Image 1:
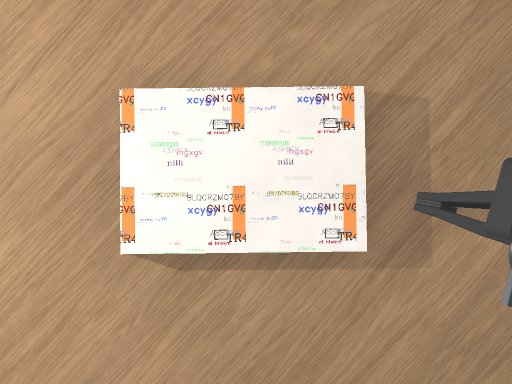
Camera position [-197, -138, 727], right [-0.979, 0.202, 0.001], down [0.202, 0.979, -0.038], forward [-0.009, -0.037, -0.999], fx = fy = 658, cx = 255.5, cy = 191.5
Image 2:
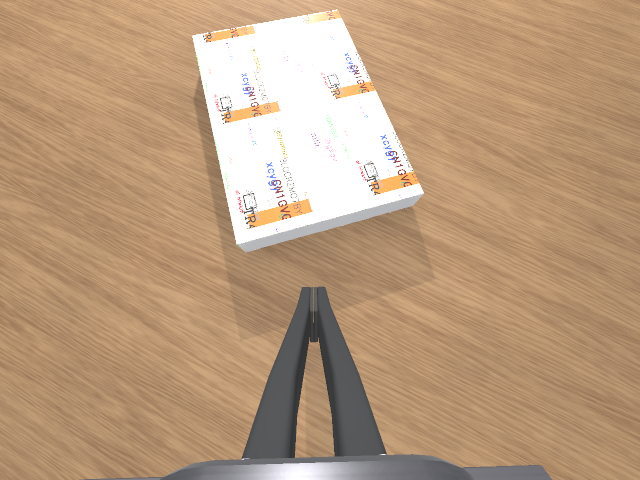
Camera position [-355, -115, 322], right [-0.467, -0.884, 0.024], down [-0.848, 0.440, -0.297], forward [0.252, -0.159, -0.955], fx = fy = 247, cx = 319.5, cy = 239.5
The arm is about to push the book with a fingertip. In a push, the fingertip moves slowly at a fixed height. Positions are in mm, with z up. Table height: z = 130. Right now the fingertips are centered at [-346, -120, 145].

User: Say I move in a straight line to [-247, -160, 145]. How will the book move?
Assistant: It slides along with almost no turn.

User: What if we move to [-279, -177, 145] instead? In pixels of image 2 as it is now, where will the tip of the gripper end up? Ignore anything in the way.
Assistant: [338, 191]

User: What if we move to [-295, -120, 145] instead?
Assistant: [282, 239]

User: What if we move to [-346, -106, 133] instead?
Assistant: [297, 311]
